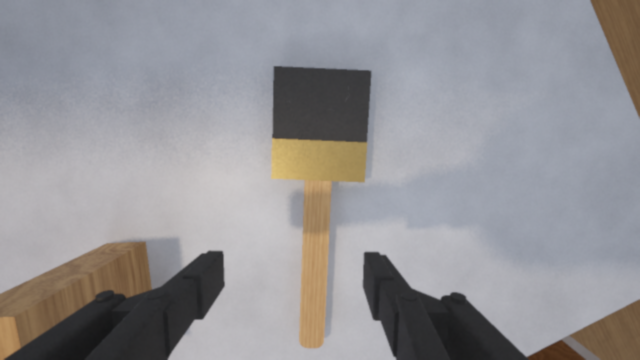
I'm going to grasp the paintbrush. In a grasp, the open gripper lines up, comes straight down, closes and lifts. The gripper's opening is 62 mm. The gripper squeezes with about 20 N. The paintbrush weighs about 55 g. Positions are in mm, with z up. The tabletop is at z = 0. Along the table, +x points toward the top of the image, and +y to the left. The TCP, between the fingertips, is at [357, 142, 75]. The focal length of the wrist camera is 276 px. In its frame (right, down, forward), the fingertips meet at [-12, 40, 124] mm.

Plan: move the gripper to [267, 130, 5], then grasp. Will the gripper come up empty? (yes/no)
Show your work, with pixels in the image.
Open fingertips: [277, 341] and [361, 342]
Their height above the table: 5 mm
Way in: clear.
The fingers overlap it by 7 mm from their tips.
Width at the pads: 17 mm
Once gripped, the pads press on it head-on.
Weight: about 55 g
Center of mass: [318, 178], 120 mm horizontally from the middle of where it's gripped
The pads can hold that.
Answer: no
